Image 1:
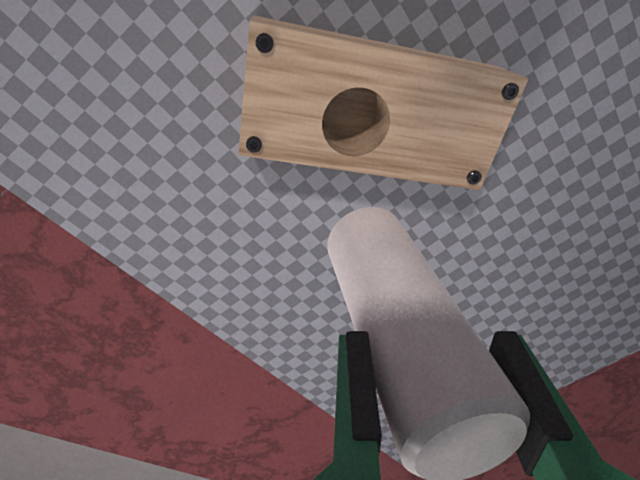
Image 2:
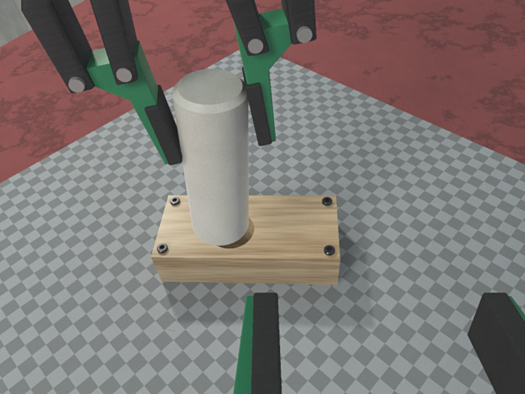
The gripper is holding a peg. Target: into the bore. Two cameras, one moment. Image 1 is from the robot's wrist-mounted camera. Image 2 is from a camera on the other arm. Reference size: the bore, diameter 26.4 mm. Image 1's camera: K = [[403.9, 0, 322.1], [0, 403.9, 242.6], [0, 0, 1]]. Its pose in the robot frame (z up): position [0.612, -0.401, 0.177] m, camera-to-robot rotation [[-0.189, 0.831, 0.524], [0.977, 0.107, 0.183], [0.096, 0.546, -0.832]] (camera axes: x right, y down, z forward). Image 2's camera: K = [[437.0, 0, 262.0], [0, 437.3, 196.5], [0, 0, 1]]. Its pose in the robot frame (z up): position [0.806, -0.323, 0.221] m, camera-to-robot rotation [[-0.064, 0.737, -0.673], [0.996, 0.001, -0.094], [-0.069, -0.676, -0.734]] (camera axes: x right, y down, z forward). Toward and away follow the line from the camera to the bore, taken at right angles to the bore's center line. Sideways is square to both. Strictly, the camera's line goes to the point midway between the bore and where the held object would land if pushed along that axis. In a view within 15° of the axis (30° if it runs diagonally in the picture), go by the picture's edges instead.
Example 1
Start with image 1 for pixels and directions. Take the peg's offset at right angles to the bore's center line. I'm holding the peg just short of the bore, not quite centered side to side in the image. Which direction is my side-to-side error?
Leftward.
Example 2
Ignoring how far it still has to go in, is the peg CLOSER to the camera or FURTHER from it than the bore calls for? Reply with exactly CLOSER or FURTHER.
FURTHER
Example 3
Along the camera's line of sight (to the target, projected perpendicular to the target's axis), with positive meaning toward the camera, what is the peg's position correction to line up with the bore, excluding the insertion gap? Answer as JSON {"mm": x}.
{"mm": 24.3}
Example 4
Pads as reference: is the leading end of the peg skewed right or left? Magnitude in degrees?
left, 11 degrees
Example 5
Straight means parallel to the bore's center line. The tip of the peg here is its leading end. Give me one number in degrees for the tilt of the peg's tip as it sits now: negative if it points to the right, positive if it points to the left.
+5°
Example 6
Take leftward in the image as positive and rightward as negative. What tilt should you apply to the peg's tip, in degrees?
-5°
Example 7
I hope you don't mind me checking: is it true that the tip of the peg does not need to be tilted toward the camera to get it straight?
Yes
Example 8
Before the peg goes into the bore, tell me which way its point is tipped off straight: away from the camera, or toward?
Toward
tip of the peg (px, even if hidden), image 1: [363, 238]
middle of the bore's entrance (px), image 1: [356, 123]
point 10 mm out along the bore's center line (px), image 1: [360, 131]
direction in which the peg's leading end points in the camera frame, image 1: [-0.19, -0.54, 0.82]
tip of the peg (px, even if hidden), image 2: [220, 225]
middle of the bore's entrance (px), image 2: [231, 229]
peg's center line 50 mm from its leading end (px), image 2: [214, 142]
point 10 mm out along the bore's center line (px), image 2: [229, 218]
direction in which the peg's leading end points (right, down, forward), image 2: [-0.02, 0.68, 0.73]
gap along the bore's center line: 38.3 mm
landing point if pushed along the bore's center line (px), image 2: [230, 270]
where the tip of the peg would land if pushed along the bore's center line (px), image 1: [347, 189]
